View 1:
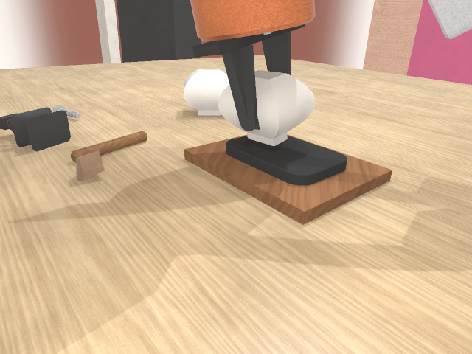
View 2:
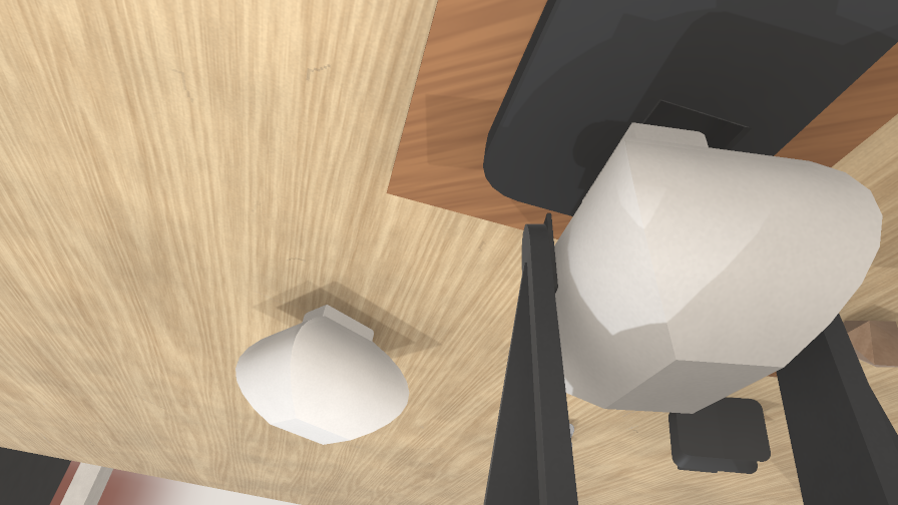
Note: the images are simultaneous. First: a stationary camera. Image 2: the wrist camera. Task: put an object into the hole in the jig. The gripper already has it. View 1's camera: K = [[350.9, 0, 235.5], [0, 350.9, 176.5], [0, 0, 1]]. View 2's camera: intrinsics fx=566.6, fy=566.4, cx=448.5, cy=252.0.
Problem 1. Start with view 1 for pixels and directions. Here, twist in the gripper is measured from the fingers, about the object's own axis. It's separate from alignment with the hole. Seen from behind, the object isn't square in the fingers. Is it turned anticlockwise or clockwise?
clockwise
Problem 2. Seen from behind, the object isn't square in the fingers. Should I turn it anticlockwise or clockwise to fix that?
anticlockwise
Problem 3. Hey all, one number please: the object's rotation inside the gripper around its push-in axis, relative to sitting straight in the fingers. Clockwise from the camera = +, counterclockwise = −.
10.3°
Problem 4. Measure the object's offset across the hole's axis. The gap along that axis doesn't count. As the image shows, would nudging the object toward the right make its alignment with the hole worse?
Yes
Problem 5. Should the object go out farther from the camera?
No
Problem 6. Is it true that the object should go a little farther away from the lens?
No
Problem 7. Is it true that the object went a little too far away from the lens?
Yes
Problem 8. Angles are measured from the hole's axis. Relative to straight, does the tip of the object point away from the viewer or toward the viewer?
away
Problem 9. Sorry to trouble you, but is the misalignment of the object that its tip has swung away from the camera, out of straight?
Yes
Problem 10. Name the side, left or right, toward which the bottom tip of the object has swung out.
right
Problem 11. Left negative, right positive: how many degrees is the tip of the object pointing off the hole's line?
6.6°
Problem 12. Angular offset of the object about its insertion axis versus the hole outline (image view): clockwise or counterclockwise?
counterclockwise
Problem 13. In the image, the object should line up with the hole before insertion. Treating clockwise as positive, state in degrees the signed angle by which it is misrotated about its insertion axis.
-4.2°
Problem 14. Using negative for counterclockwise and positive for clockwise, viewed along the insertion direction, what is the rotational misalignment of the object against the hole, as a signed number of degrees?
-4.2°
